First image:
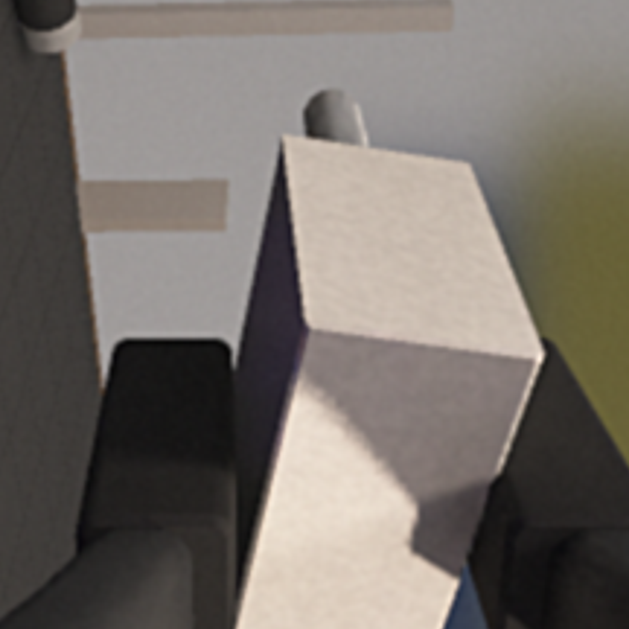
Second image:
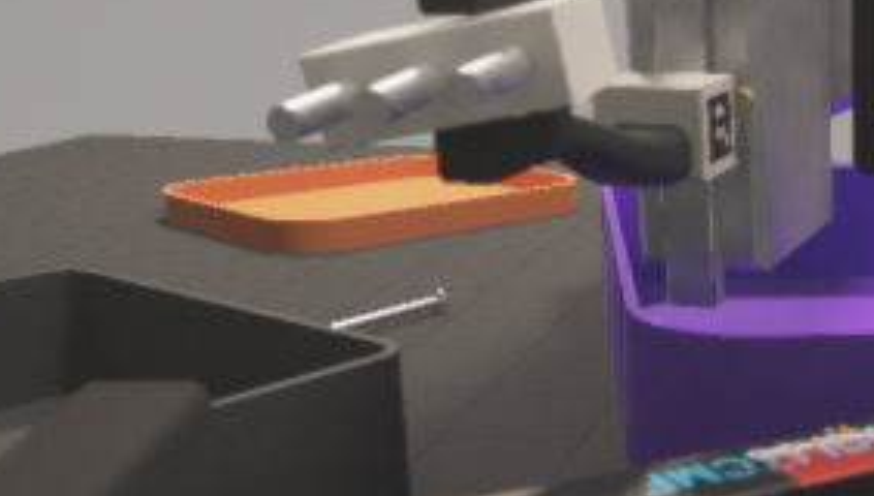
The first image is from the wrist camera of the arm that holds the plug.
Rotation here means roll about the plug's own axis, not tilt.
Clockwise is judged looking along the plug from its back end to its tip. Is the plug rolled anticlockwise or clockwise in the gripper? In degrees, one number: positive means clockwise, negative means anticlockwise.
9.6

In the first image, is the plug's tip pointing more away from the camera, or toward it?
Away

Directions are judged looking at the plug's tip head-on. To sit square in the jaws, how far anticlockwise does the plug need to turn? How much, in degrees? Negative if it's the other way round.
-9.6

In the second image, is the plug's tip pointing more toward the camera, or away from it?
Toward
